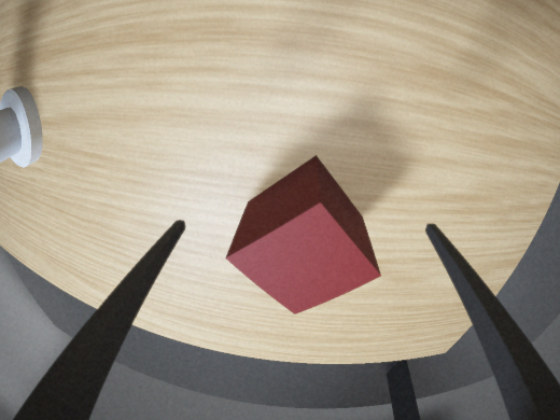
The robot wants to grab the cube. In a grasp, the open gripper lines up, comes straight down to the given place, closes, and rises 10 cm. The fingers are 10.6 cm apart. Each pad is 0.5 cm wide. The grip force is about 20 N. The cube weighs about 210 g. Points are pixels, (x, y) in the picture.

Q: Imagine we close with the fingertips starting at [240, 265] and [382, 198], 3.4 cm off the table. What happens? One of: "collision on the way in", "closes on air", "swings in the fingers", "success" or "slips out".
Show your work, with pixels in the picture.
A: Way in: clear.
The fingers overlap it by 2.8 cm from their tips.
Width at the pads: 6.2 cm
Once gripped, the pads press on it about 5° from head-on.
Weight: about 210 g
Center of mass: [305, 235], 0.3 cm horizontally from the middle of where it's gripped
The pads can hold that.
Answer: success
